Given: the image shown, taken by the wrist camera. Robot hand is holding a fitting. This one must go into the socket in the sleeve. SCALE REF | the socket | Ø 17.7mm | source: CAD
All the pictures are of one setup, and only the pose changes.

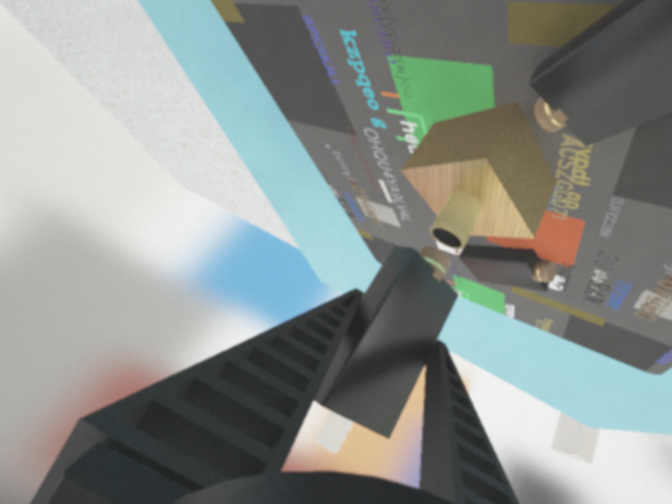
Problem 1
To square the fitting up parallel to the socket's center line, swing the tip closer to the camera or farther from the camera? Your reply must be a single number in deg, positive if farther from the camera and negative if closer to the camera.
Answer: +0.3
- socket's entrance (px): (446, 238)
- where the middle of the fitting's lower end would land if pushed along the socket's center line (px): (446, 235)

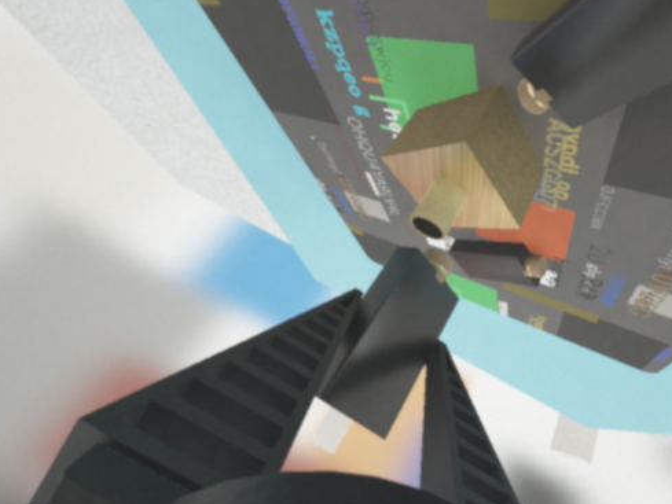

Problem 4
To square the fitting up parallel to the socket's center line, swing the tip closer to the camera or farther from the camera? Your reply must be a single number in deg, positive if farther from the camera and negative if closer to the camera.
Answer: -2.4

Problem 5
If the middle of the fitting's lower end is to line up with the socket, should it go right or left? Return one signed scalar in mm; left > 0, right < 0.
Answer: +12.7
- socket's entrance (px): (427, 228)
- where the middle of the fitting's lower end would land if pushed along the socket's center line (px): (445, 246)

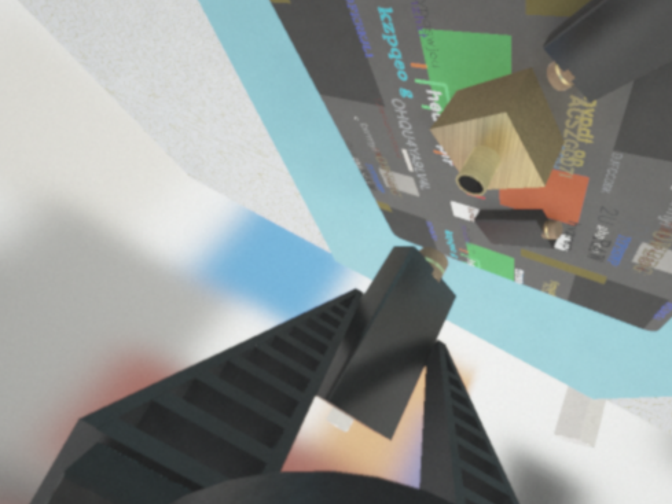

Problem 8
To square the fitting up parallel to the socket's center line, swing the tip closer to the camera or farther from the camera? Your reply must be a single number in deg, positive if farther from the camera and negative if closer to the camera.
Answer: -6.6

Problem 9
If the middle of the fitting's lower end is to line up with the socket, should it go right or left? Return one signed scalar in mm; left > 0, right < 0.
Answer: +2.0
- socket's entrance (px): (470, 185)
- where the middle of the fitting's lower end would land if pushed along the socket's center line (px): (479, 175)

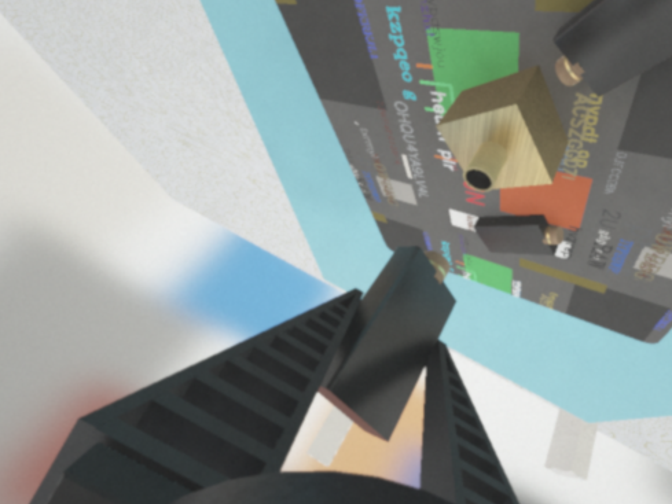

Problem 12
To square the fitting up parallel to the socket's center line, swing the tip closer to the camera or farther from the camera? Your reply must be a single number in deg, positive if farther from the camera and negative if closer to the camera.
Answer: -7.6

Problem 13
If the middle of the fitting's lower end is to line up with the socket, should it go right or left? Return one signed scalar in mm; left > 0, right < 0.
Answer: +1.6
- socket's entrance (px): (478, 179)
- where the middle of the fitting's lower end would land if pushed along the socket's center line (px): (480, 181)

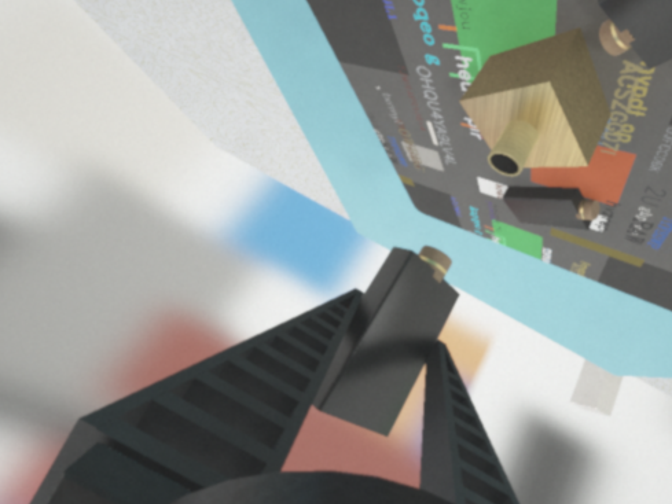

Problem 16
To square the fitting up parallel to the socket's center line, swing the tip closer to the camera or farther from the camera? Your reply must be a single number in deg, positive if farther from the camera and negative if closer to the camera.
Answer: -1.5

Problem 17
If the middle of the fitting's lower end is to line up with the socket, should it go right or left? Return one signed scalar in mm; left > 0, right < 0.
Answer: -7.0
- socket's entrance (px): (504, 164)
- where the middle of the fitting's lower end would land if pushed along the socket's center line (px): (494, 156)

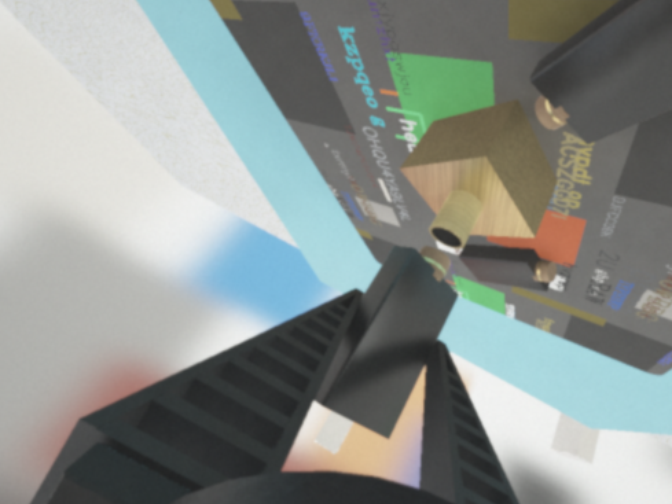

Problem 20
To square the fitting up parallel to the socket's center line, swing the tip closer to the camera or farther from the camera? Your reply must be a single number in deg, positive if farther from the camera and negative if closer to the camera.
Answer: 0.0

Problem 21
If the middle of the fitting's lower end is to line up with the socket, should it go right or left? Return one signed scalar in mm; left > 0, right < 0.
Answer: 0.0
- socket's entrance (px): (446, 237)
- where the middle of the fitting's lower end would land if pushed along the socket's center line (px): (446, 237)

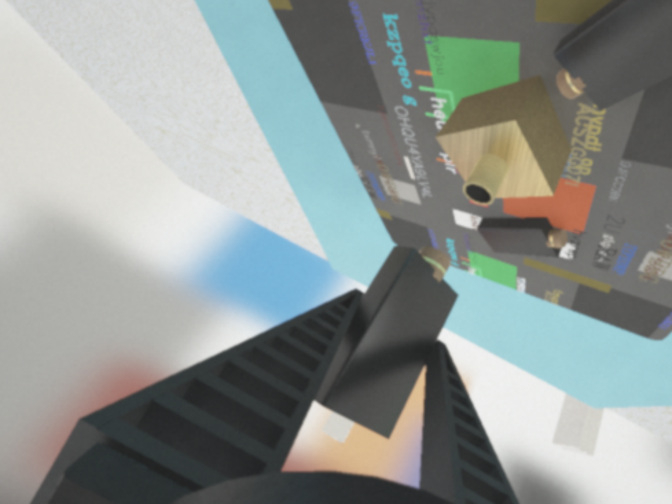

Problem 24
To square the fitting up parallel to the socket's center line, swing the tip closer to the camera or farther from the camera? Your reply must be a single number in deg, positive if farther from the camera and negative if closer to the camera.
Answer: 0.0
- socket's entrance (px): (478, 194)
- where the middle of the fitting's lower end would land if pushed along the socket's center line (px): (478, 179)

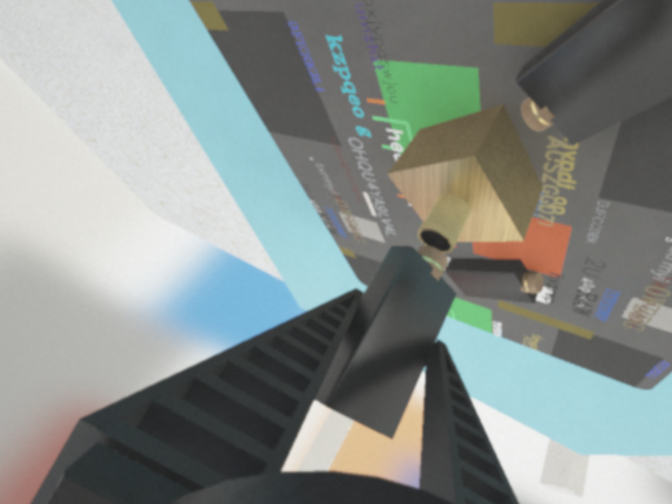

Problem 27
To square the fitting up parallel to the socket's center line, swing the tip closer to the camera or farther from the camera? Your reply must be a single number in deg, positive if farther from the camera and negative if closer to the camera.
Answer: +3.3

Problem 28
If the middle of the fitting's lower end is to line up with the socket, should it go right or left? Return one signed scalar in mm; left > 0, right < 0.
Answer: +2.6
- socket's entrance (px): (435, 240)
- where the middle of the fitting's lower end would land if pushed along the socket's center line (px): (438, 245)
